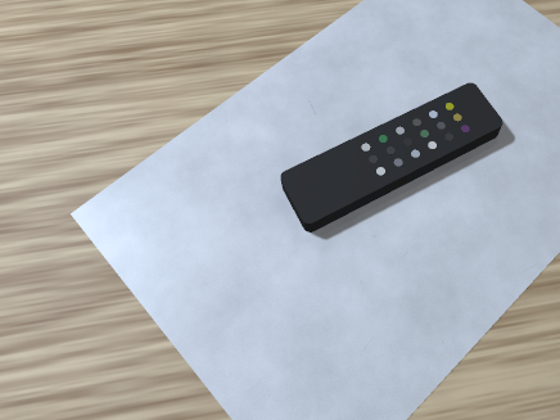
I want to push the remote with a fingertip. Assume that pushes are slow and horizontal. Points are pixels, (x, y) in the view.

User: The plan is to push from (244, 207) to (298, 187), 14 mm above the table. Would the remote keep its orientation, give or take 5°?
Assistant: Yes
